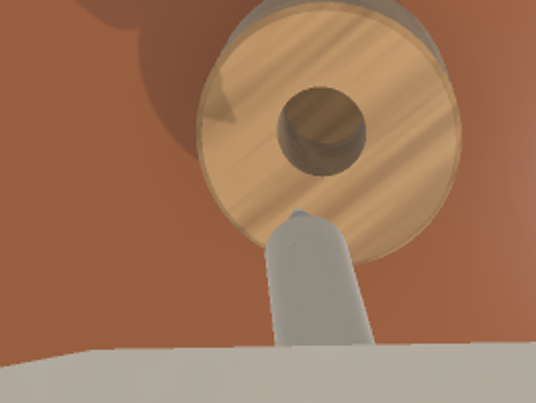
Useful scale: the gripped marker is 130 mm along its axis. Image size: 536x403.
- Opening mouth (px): [321, 132]
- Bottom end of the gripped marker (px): [298, 211]
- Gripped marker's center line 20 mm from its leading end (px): [308, 262]
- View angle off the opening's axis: 16°
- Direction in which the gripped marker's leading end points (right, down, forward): [-0.14, -0.54, 0.83]
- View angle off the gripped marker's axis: 22°
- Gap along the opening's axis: 21.6 mm
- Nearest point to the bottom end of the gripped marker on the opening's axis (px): [317, 171]
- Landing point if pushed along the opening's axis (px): [304, 169]
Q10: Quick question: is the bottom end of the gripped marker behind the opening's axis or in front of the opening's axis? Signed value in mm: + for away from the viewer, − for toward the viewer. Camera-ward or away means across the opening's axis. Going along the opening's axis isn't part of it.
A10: 7.0
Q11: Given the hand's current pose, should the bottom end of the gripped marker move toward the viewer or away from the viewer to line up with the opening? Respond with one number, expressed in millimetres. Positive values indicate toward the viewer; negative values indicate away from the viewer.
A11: 7.0
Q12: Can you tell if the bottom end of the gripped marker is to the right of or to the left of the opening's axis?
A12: Left
